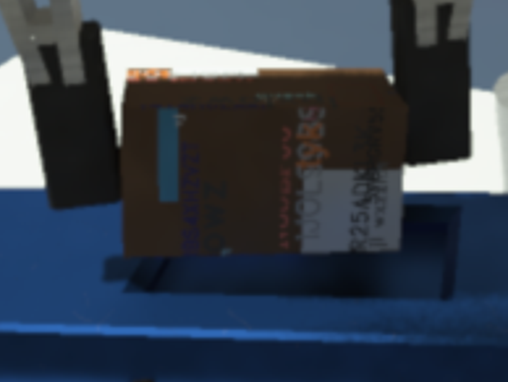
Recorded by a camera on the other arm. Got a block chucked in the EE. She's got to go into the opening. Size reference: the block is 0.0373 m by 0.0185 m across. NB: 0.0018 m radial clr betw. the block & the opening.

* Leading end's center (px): (259, 227)
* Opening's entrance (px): (301, 246)
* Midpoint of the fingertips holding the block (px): (264, 174)
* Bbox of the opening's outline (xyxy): [140, 207, 448, 291]
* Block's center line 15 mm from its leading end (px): (261, 128)
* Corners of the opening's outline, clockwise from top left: (185, 207), (448, 211), (438, 291), (140, 284)
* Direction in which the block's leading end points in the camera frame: [-0.05, 0.96, 0.29]
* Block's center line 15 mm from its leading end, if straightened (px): (249, 132)
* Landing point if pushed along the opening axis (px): (261, 245)
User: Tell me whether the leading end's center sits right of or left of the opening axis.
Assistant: Left
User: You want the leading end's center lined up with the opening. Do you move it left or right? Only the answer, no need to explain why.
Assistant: Right
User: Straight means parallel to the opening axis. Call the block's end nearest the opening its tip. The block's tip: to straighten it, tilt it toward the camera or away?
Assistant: Away, by 4°.
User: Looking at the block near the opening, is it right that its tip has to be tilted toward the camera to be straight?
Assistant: No
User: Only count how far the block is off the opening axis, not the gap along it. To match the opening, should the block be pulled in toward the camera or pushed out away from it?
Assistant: Pulled in
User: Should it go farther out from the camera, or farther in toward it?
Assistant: Farther in toward the camera, 2 mm.
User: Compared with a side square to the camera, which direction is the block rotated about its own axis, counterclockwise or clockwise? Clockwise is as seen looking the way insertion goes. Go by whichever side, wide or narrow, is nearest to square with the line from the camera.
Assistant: Counterclockwise
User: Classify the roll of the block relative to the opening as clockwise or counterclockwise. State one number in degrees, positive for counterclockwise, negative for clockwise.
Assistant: 17
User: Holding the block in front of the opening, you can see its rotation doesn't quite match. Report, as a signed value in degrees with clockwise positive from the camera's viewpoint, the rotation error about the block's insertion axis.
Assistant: -17 degrees
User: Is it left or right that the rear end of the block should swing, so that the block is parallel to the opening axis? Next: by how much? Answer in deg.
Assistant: 7 degrees left
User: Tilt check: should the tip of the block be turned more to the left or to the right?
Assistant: right
